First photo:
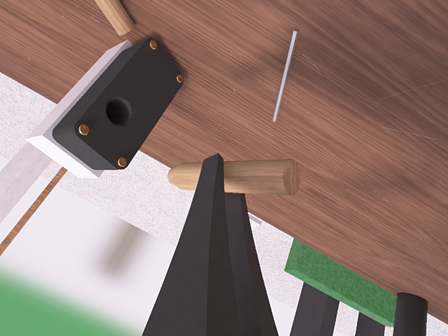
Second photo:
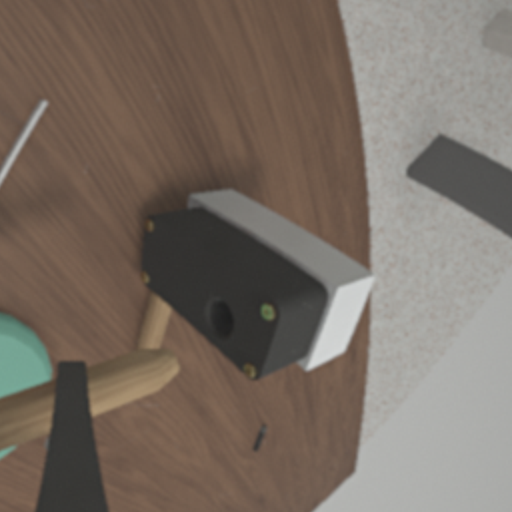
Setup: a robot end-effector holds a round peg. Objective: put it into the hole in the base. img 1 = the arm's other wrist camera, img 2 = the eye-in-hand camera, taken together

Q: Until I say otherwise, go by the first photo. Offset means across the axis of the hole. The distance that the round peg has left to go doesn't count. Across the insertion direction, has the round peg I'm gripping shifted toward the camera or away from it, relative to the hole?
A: It has shifted toward the camera.
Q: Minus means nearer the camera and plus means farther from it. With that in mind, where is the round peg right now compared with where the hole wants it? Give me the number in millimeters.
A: -9 mm
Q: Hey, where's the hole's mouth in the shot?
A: [119, 111]
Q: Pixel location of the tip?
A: [173, 176]
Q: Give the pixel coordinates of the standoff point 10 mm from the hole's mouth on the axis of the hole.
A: [127, 109]
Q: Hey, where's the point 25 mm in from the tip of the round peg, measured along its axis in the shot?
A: [208, 176]
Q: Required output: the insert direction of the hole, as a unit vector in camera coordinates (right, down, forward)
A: [-0.76, 0.01, 0.65]
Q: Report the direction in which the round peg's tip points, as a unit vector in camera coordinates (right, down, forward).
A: [-0.76, 0.01, 0.65]
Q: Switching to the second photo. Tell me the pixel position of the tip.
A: [170, 361]
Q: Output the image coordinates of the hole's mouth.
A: [219, 318]
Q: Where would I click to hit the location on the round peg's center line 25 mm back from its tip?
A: [101, 387]
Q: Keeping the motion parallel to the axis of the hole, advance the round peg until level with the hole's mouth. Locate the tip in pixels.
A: [288, 318]
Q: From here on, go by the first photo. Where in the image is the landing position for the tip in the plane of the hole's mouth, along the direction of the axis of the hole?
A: [116, 175]
